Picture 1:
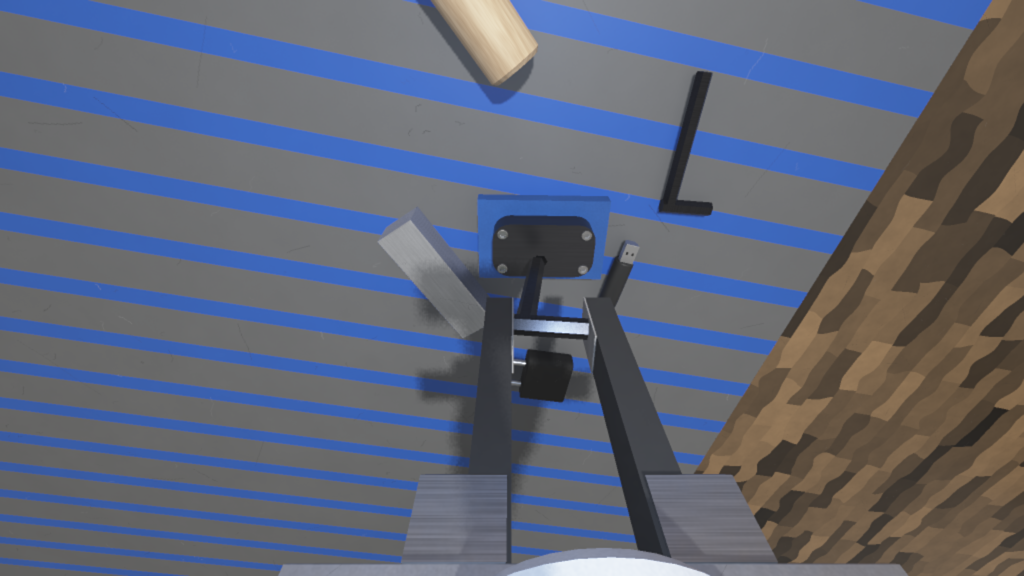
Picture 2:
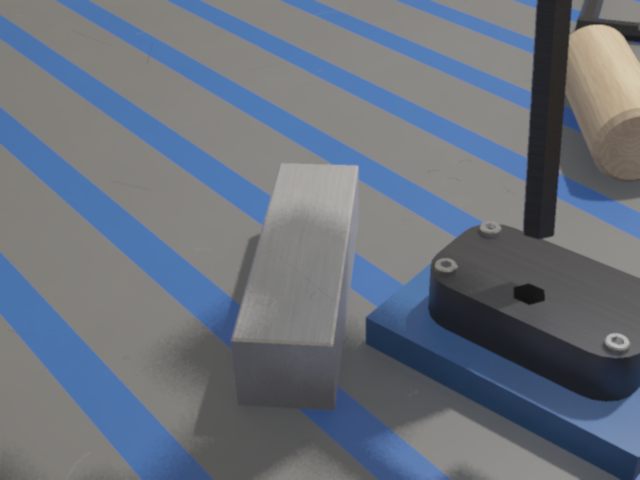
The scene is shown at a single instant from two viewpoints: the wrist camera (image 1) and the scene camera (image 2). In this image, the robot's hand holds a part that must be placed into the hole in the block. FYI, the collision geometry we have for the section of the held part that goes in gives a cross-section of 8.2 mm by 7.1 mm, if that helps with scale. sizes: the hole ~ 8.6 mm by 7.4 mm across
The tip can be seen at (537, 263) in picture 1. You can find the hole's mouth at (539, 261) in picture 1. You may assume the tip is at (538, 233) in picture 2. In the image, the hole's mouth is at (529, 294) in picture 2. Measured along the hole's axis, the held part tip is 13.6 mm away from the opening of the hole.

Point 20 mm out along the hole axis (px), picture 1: (542, 279)
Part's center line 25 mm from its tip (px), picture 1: (533, 281)
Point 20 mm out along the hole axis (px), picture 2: (538, 226)
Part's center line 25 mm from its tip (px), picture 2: (544, 133)
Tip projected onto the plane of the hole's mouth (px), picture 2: (532, 278)
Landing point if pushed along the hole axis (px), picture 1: (535, 252)
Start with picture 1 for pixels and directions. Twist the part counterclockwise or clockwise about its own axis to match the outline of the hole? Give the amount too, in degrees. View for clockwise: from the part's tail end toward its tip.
1 degree clockwise
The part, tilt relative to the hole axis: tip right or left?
Right
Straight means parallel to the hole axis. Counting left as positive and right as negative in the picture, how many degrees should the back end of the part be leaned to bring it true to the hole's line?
-6°
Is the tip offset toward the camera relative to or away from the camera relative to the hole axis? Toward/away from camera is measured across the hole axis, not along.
Toward
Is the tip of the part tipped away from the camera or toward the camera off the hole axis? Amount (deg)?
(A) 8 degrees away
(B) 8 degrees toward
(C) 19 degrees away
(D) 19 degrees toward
A
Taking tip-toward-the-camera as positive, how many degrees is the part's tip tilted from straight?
-8 degrees
